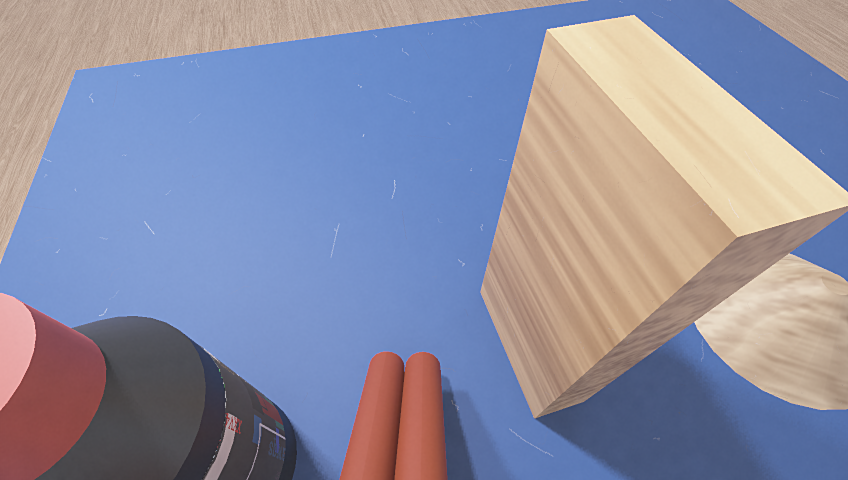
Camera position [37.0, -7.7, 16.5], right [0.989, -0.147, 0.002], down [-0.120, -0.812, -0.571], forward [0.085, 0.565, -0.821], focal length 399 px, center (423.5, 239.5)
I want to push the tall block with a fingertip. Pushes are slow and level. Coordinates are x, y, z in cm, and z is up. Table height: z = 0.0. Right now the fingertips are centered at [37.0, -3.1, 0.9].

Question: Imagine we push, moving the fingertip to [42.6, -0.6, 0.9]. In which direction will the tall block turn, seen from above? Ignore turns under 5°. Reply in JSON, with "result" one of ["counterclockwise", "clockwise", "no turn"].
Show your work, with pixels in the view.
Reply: The push goes from [404, 375] to [527, 297].
In the view, it goes mostly right.
The center of mass is at [570, 270]. Projected to the push's height, it's at [532, 335].
The push's line passes above the center of mass.
Pushing right, above the center of mass, turns it clockwise.
Answer: {"result": "clockwise"}

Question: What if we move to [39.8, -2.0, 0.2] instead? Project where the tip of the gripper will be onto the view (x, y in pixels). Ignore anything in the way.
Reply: [468, 342]
